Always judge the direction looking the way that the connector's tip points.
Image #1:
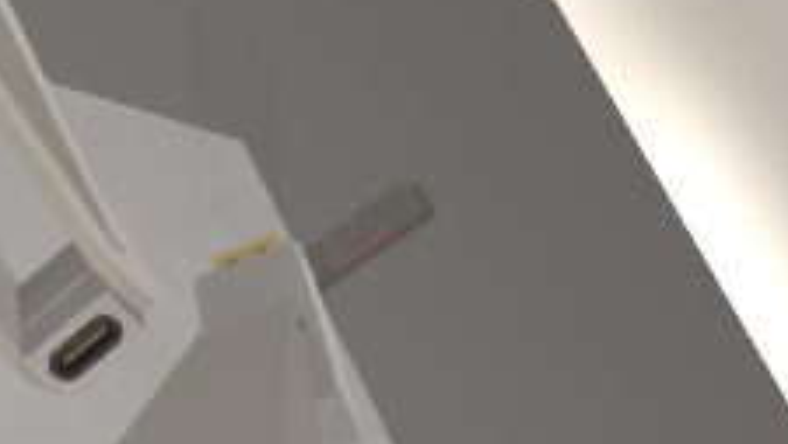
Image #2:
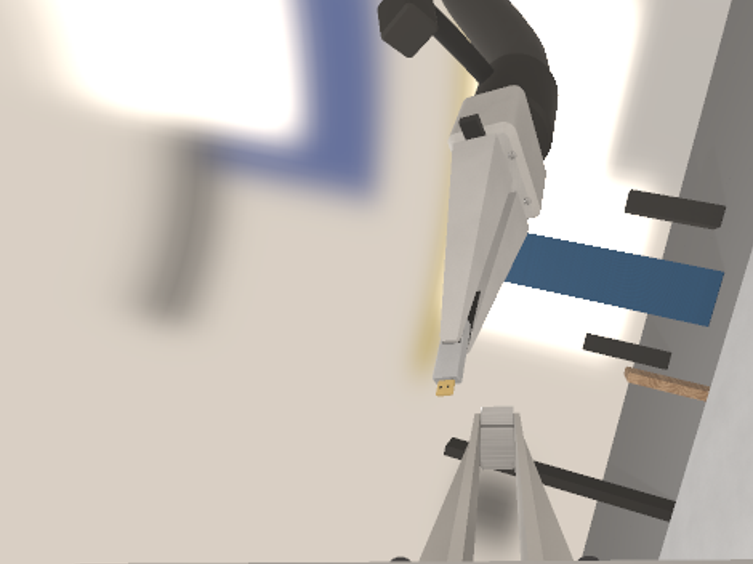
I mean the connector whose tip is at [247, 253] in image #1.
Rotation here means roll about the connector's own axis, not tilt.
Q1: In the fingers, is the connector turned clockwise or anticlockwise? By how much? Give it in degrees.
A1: 0°

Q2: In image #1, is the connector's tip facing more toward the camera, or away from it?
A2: away
